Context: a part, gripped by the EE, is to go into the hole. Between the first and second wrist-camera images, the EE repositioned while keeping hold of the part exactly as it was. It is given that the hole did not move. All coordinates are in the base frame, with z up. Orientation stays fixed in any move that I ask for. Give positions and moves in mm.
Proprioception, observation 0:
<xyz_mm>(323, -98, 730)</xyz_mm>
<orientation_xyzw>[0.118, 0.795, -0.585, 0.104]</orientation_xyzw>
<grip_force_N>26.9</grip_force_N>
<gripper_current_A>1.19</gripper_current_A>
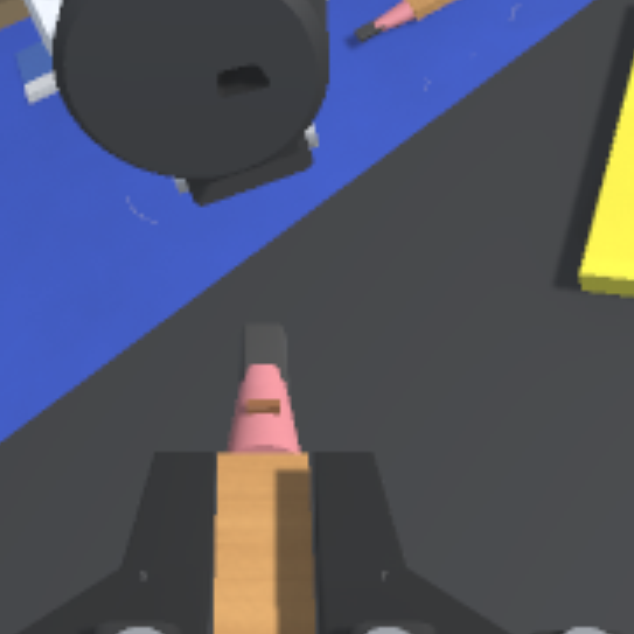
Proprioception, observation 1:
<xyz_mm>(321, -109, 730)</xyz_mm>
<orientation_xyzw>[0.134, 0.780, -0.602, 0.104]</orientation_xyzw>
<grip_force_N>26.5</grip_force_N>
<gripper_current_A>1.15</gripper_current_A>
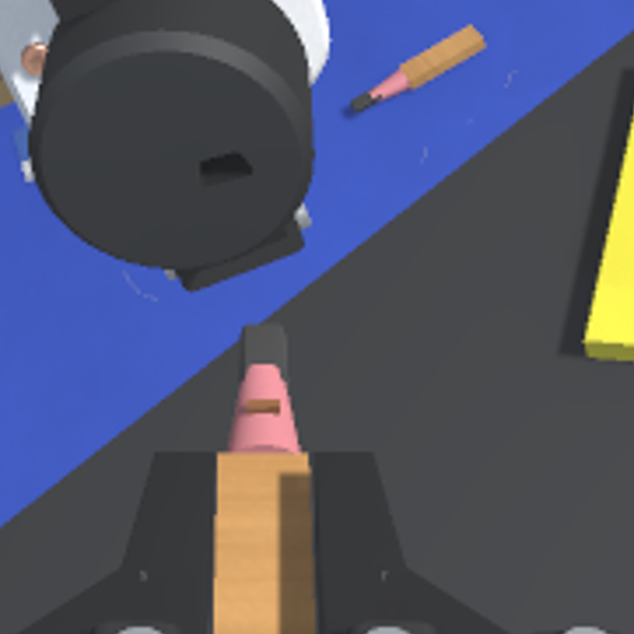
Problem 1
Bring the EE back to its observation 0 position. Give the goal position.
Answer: (323, -98, 730)

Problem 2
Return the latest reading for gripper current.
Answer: 1.15 A
